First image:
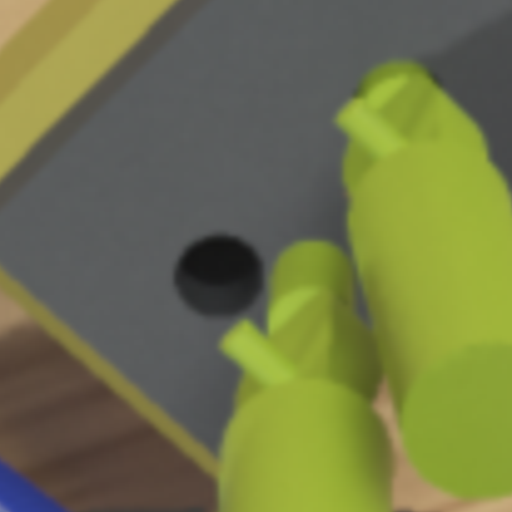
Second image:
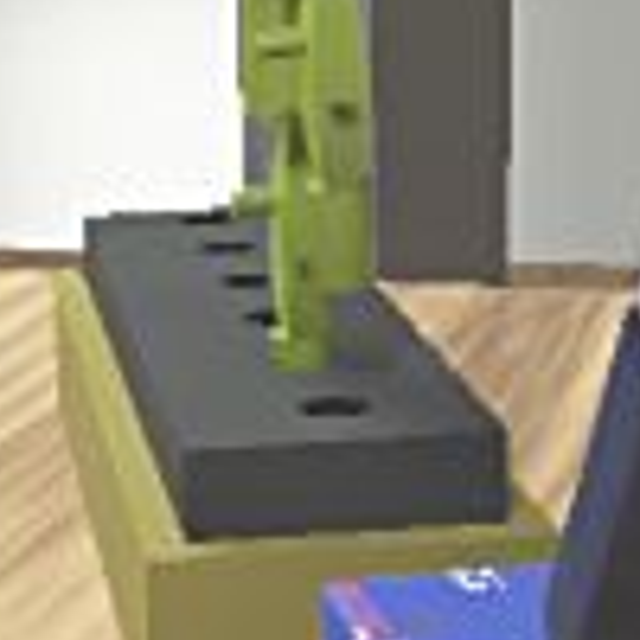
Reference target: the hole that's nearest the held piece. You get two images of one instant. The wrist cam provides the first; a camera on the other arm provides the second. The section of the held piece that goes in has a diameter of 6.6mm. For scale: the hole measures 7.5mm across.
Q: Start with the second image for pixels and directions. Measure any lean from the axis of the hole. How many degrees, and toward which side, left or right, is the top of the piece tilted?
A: 2 degrees, left

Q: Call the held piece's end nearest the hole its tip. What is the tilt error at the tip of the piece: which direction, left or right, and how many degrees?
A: Right, 2°

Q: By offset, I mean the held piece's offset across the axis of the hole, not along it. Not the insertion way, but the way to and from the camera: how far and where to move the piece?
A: 8 mm closer to the camera

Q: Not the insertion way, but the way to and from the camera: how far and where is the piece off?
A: 8 mm too far from the camera

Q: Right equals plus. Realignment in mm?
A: -1 mm

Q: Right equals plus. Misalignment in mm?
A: 1 mm

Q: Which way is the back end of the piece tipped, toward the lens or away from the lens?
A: Toward the lens

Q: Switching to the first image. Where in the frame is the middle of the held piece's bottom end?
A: [313, 278]

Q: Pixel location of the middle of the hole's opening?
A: [219, 276]

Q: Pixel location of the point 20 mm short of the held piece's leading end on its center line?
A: [310, 373]

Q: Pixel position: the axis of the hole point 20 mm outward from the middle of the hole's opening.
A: [226, 367]

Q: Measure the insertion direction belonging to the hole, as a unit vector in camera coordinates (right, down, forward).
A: [0.02, -0.46, 0.89]

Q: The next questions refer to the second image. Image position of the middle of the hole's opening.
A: [334, 407]

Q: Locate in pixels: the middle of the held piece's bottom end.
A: [342, 284]

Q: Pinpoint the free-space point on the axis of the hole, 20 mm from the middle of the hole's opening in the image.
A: [333, 215]

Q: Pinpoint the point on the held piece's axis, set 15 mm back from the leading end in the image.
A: [335, 143]

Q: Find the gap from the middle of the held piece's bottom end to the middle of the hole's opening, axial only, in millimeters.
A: 11

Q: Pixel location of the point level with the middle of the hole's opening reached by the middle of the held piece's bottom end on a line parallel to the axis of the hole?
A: [343, 386]

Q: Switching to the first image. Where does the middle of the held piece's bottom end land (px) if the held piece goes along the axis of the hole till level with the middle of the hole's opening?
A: [306, 231]

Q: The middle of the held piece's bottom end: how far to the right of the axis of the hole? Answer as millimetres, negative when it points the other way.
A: 8
